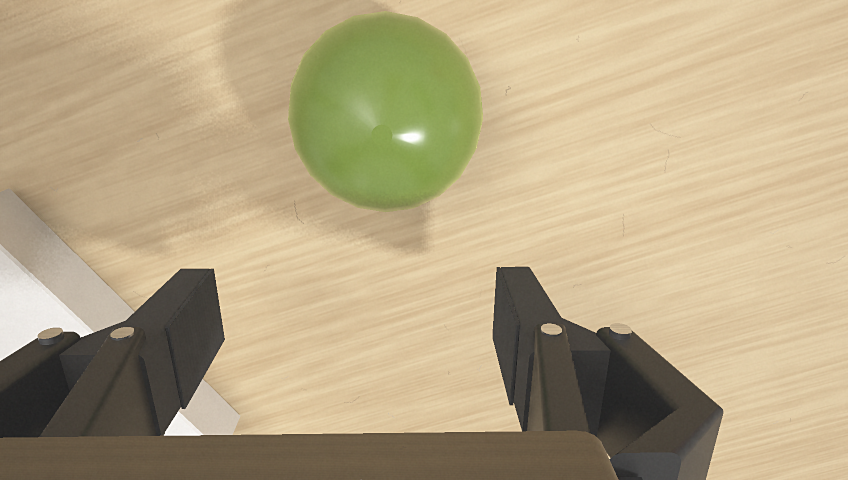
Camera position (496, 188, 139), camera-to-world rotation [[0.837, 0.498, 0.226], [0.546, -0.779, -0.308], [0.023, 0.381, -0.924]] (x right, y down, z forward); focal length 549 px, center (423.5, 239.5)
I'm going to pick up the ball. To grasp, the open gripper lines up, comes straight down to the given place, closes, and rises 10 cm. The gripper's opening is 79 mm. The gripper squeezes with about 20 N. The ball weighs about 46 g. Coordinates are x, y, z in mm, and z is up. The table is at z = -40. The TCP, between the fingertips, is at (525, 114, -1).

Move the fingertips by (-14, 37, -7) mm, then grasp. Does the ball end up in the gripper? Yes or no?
Yes
